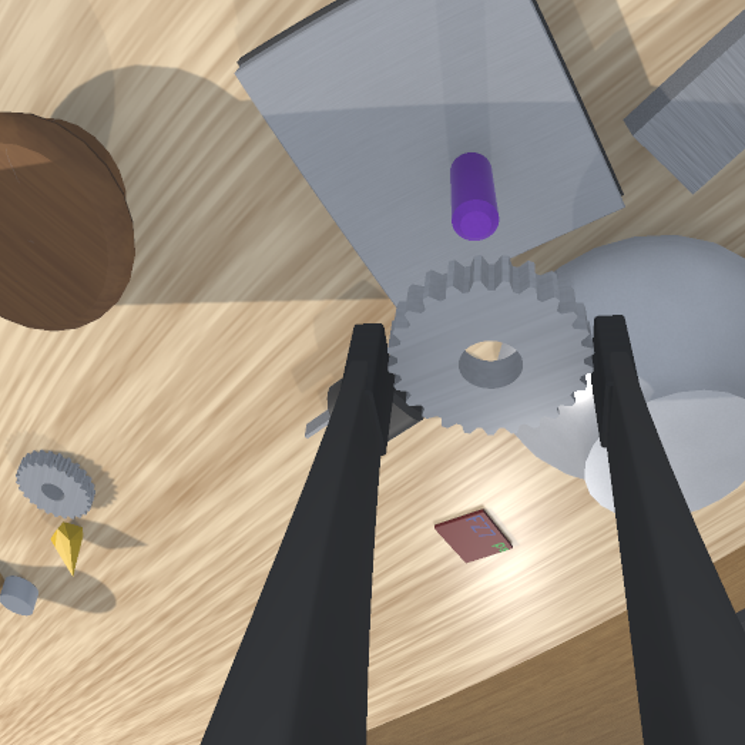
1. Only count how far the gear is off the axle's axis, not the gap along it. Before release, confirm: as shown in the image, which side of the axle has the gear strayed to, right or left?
Right
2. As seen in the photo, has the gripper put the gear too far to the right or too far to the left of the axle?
It has put it too far to the right.
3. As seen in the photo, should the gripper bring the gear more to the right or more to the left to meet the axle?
It should bring it more to the left.
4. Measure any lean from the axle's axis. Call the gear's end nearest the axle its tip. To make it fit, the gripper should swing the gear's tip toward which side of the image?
Left
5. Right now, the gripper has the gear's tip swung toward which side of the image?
Right
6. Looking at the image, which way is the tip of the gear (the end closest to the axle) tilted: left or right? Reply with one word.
right
